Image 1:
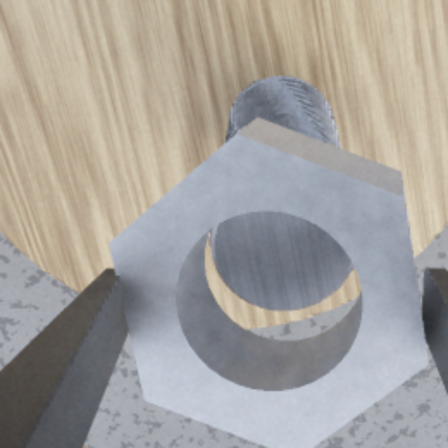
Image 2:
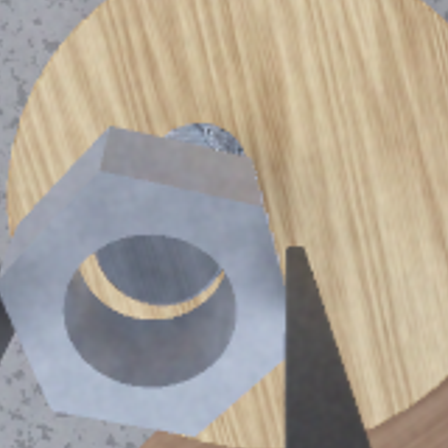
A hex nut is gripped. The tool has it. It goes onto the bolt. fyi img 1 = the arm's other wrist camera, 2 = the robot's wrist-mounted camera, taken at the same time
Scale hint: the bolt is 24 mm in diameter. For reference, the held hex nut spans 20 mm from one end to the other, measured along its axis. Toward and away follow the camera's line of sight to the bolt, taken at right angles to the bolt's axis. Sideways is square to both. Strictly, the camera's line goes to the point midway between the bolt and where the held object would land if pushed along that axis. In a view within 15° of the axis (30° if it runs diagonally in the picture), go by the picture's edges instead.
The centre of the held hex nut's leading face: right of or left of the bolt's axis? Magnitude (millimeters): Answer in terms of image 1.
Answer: Right, 0.1 mm
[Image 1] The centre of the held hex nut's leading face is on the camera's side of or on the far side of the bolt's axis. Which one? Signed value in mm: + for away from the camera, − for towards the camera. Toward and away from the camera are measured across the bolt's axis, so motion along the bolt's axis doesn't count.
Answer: -0.2
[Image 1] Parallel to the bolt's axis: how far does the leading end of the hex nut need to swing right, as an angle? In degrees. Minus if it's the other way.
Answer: -6
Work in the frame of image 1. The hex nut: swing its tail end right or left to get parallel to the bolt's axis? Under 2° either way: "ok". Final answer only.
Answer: Right
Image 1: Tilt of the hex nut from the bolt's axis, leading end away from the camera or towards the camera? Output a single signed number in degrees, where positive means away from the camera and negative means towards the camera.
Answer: 10
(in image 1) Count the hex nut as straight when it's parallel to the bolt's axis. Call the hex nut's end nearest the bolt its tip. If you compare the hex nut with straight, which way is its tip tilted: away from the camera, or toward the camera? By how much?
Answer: Away from the camera, 10 degrees
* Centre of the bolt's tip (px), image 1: (283, 248)
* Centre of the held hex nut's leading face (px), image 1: (284, 263)
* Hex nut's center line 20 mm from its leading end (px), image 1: (268, 302)
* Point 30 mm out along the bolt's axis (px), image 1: (285, 343)
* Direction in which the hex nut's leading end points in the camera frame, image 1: [0.11, -0.26, 0.96]
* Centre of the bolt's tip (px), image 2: (158, 241)
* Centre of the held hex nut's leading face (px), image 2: (152, 252)
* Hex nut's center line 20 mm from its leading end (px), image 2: (150, 313)
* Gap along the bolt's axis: 6.2 mm
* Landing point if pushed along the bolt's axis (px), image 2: (158, 242)
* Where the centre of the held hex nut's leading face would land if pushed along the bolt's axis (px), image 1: (284, 247)
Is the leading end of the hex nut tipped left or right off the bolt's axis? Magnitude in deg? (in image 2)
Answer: Left, 11°
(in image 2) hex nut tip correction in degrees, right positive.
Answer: 11
